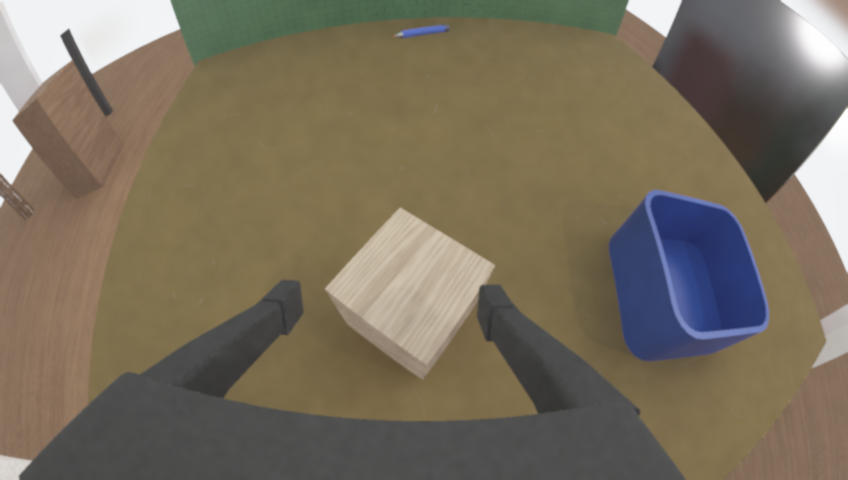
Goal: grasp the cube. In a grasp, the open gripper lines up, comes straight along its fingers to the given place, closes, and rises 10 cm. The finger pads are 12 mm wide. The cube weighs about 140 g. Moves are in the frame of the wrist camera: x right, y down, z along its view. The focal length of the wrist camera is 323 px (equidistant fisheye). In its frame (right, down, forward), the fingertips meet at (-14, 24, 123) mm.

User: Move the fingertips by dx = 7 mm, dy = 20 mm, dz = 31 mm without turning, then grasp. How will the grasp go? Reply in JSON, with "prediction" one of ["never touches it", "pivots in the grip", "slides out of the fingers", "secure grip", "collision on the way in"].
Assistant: {"prediction": "slides out of the fingers"}

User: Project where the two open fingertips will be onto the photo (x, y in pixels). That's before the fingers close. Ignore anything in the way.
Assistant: (339, 326) and (480, 328)

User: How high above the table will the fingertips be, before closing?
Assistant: 53 mm

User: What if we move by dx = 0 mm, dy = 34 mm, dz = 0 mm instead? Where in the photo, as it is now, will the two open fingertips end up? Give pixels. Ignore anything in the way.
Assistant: (308, 374) and (475, 379)

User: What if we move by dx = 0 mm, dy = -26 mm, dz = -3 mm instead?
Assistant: (298, 233) and (479, 236)
